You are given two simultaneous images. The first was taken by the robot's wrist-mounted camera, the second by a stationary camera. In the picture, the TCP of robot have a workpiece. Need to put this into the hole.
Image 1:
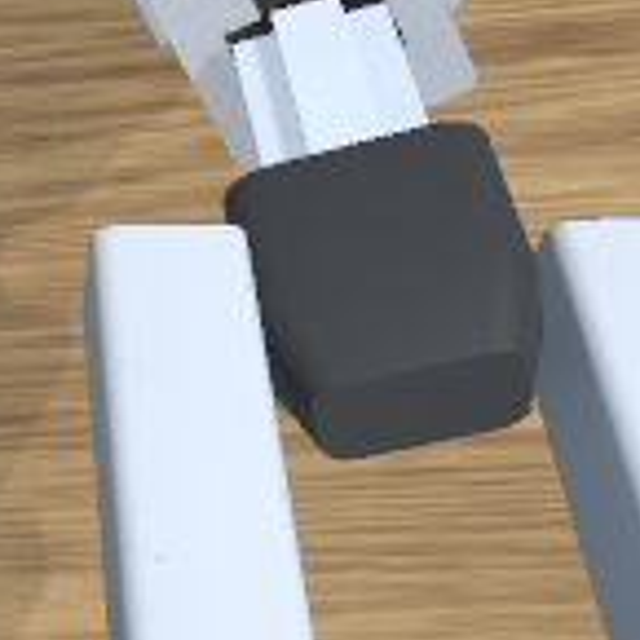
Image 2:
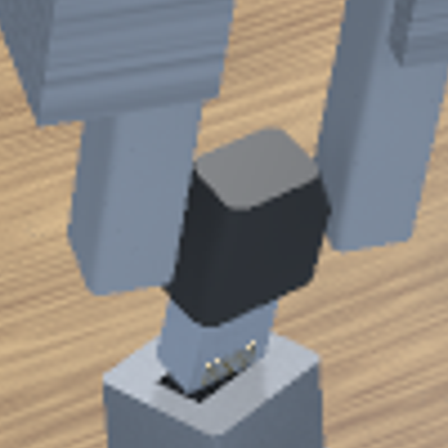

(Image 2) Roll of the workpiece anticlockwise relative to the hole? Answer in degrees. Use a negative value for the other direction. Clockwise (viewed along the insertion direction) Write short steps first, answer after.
Across its tip, its midline runs from (188, 333) to (231, 383)
Matched to the hole, that would run from (183, 336) to (236, 380)
So it's rolled about 11° clockwise
Answer: -11

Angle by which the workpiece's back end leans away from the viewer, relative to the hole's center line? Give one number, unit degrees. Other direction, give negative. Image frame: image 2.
-13
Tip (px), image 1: (314, 50)
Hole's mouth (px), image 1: (314, 40)
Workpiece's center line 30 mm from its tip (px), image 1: (411, 374)
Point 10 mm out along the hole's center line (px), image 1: (328, 105)
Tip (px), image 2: (209, 358)
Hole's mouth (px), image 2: (211, 367)
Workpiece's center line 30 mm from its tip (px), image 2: (252, 183)
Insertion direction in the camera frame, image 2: [0.03, 0.91, 0.40]
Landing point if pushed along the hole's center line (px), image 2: (210, 368)
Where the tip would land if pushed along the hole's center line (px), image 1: (312, 41)
